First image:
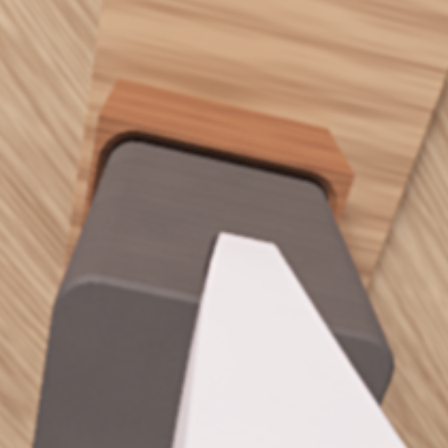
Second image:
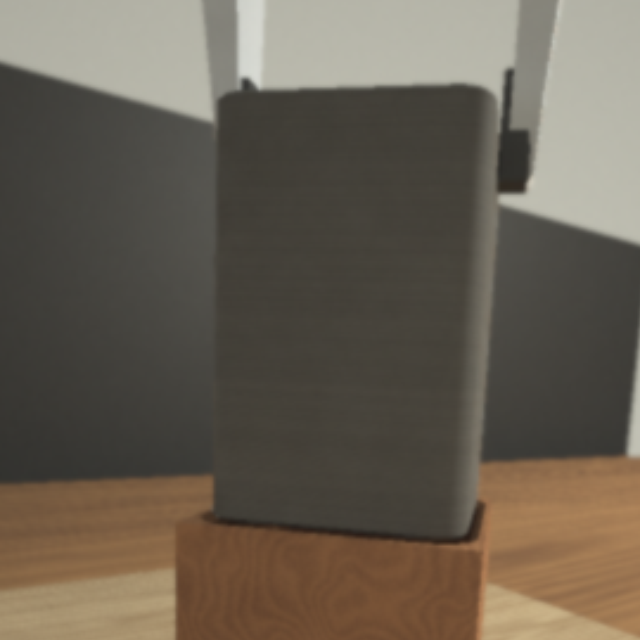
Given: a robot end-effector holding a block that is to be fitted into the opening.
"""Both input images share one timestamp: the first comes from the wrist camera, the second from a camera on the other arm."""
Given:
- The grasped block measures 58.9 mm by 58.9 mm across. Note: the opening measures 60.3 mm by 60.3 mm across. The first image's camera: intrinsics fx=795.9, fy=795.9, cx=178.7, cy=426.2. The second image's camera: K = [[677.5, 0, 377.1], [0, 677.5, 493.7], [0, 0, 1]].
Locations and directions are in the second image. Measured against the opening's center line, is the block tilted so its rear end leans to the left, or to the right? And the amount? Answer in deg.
0°
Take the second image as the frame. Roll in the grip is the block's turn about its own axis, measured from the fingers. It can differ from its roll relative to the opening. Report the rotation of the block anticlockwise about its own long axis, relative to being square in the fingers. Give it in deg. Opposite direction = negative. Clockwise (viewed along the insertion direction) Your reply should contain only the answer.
0
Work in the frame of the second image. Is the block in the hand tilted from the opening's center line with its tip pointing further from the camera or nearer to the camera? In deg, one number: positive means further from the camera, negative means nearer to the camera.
0
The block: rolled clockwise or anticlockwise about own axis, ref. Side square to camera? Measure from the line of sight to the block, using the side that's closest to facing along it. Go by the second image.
clockwise
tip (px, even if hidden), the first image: (198, 267)
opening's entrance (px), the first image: (198, 267)
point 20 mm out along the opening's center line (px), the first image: (198, 296)
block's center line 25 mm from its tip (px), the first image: (198, 305)
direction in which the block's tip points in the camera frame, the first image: [0.03, -0.54, 0.84]
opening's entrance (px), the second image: (358, 508)
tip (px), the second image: (358, 508)
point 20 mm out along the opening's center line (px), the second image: (361, 431)
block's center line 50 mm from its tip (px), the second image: (367, 309)
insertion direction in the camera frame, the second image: [-0.05, 0.99, 0.16]
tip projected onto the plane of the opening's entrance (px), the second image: (358, 508)
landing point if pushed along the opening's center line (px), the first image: (198, 267)
